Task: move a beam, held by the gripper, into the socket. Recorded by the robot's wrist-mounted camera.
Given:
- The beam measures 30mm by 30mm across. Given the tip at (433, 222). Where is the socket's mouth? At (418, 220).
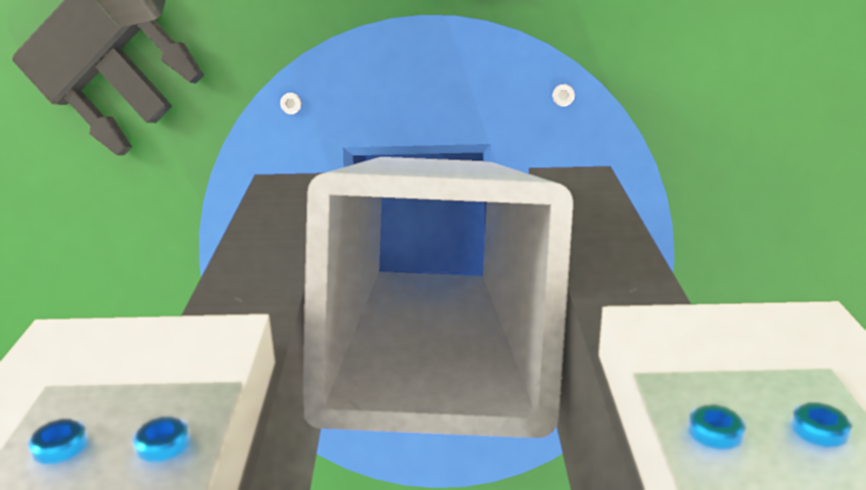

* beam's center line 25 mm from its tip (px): (433, 233)
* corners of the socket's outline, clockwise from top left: (351, 155), (483, 152), (485, 284), (355, 285)
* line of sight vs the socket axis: 9°
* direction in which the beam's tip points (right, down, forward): [0.00, -0.13, 0.99]
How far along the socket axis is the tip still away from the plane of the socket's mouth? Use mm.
Can't tell exactly from nearly end-on: about 0 to 11 mm. A look from the side would help.
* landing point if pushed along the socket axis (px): (434, 221)
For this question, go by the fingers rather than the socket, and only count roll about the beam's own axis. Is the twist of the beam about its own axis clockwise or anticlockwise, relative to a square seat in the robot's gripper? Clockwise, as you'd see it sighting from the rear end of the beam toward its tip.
clockwise
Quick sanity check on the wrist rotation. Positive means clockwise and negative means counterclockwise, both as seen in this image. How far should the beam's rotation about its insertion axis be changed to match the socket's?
-4°
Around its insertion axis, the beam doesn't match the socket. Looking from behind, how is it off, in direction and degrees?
Clockwise by 4°
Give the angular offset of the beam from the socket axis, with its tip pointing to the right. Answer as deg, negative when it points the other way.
-6
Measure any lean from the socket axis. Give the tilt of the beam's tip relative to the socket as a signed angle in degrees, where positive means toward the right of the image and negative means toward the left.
-6°
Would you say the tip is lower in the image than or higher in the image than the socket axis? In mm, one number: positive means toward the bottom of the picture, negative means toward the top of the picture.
+0.3
